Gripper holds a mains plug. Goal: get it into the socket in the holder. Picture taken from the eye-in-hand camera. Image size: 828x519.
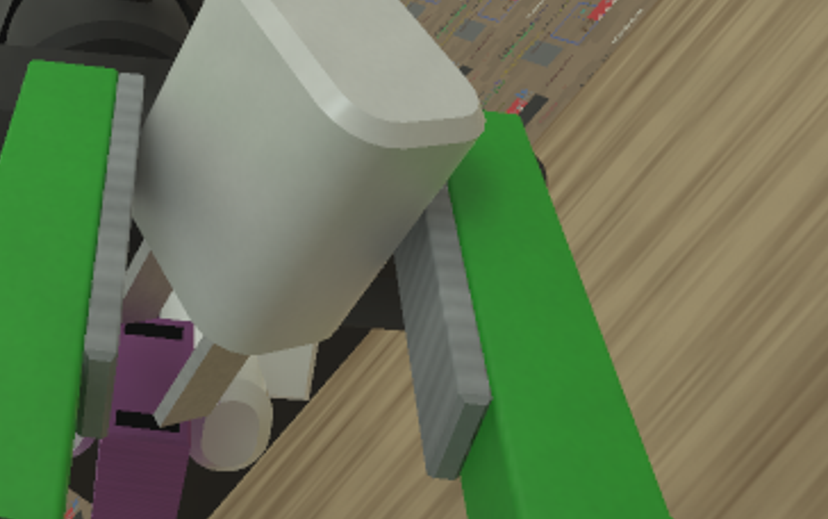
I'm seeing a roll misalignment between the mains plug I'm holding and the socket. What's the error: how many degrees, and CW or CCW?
31° CCW
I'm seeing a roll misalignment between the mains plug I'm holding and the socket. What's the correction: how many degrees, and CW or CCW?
31° CW
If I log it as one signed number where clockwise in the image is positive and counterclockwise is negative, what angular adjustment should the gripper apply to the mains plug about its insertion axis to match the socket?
31°
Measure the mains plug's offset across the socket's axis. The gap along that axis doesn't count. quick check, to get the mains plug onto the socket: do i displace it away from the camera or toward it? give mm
away from the camera, 2.6 mm
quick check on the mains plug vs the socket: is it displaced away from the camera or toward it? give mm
toward the camera, 2.6 mm
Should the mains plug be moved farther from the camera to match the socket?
Yes
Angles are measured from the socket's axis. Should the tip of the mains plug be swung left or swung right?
It should be swung right.
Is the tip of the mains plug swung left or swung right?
It's swung left.
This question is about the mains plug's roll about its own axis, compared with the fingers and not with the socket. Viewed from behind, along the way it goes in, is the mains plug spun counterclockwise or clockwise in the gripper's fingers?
counterclockwise
